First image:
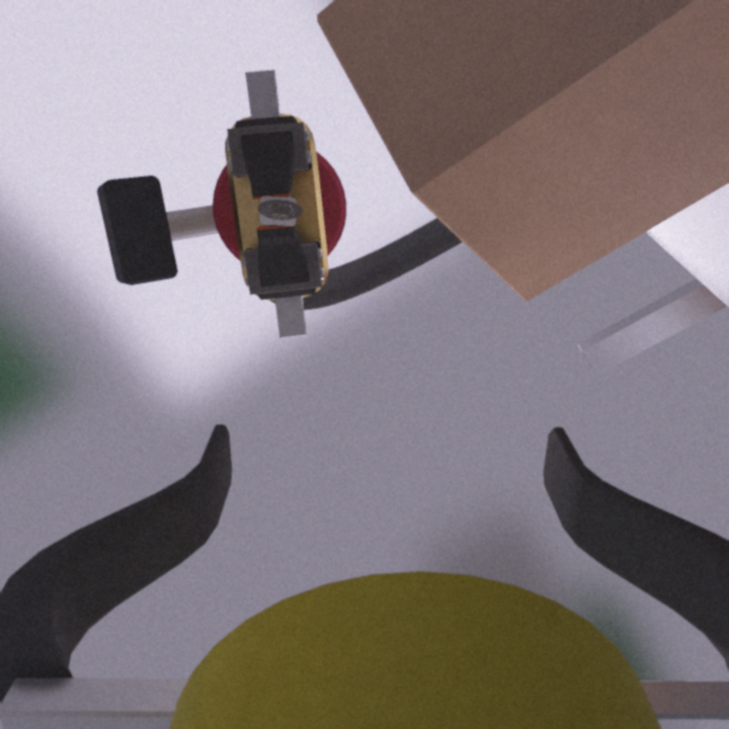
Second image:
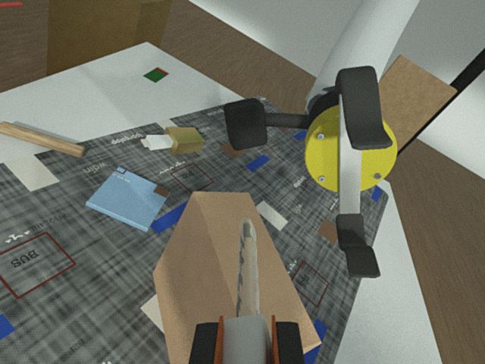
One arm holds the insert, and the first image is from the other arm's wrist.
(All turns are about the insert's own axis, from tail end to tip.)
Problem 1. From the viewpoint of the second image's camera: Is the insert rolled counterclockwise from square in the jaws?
Yes
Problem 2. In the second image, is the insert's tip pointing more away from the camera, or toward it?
Away
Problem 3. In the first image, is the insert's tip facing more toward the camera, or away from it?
Toward
